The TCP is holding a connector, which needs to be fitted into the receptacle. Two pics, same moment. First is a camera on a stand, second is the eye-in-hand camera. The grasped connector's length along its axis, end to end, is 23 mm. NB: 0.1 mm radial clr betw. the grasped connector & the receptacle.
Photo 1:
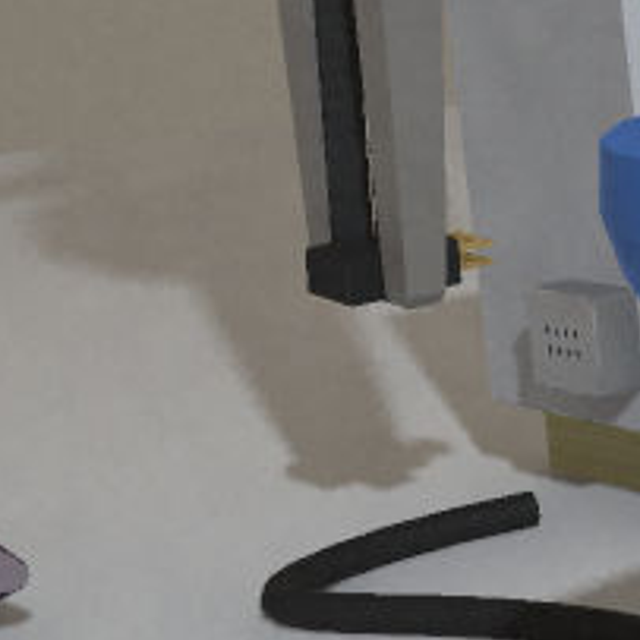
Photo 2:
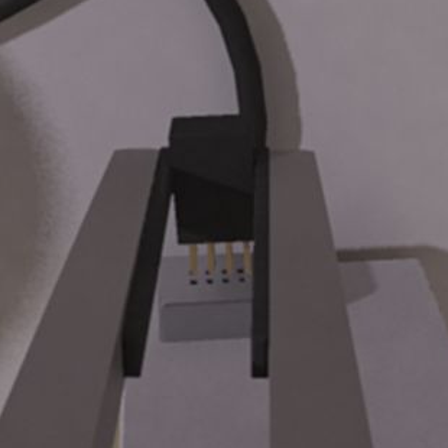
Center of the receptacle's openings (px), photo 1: (561, 342)
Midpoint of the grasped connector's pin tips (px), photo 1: (476, 246)
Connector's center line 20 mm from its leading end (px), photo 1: (345, 273)
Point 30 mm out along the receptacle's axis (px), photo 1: (363, 385)
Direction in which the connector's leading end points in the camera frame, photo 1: [0.80, -0.12, 0.58]
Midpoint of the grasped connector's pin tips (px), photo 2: (221, 268)
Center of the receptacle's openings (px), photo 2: (217, 276)
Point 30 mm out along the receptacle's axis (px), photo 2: (216, 104)
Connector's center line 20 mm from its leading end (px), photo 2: (211, 142)
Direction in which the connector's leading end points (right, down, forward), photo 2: [0.05, 0.94, 0.33]
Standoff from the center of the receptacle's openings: 11 mm
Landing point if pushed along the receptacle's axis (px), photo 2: (222, 334)
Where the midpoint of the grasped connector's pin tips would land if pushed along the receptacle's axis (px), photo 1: (549, 232)
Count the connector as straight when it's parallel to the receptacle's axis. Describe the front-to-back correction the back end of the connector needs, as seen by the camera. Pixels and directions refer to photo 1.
Leaning away from the camera
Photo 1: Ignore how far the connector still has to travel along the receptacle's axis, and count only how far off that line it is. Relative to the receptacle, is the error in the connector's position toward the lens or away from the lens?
Toward the lens
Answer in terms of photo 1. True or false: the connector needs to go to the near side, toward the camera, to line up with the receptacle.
False
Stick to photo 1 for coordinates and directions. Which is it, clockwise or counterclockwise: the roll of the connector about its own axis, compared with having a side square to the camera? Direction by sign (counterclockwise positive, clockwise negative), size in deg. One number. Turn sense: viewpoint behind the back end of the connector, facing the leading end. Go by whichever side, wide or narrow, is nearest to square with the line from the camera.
-15
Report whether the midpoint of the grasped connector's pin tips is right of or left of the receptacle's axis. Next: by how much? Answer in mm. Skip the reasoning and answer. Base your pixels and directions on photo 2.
Right, 1 mm
